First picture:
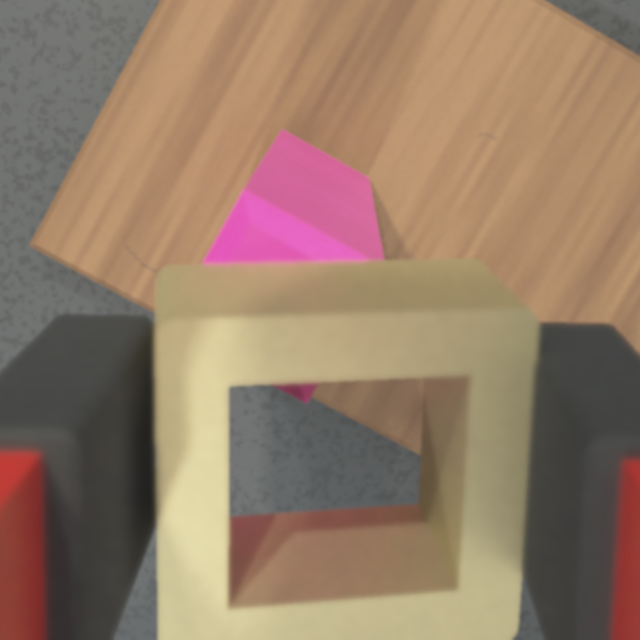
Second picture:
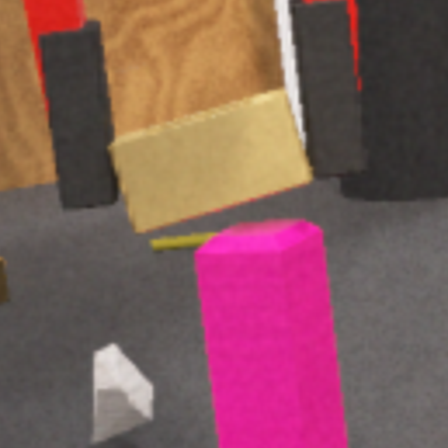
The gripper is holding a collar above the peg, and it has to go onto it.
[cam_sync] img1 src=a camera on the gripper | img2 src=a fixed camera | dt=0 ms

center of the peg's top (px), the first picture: (274, 303)
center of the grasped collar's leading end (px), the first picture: (322, 416)
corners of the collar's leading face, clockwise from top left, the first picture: (154, 264), (487, 256), (469, 551), (158, 574)
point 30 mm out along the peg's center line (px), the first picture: (242, 428)
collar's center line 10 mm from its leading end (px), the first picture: (341, 471)
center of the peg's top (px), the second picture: (257, 228)
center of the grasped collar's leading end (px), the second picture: (224, 200)
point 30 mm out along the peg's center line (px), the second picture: (232, 26)
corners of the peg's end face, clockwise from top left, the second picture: (211, 236), (242, 222), (302, 220), (272, 234)
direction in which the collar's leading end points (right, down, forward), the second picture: [0.28, 0.96, 0.07]
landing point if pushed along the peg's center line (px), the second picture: (227, 221)
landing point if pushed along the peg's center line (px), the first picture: (322, 403)
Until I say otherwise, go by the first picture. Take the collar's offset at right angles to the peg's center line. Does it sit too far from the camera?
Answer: Yes.
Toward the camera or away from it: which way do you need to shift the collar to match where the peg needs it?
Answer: Toward
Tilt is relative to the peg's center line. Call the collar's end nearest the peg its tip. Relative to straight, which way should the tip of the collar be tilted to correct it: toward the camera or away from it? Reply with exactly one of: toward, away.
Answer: away
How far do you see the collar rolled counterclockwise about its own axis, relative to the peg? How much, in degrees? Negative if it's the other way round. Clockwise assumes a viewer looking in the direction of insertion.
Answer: 28.2
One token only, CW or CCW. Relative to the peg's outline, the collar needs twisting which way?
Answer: CW
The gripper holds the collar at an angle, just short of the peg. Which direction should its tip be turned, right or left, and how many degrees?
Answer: Right, 9.9 degrees
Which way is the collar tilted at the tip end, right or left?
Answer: Left
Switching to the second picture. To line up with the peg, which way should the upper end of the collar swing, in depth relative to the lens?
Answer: Toward the lens
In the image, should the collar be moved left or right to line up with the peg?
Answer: Right
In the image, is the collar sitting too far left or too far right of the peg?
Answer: Left
